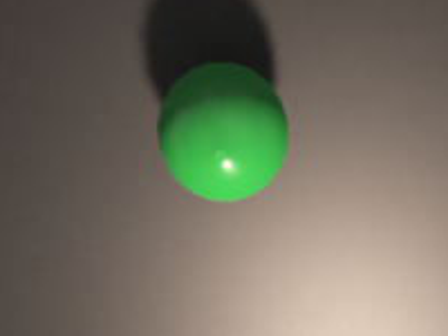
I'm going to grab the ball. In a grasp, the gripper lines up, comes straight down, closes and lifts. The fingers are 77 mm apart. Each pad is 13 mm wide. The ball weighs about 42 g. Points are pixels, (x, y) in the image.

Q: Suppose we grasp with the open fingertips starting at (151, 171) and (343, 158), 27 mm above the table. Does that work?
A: Yes.
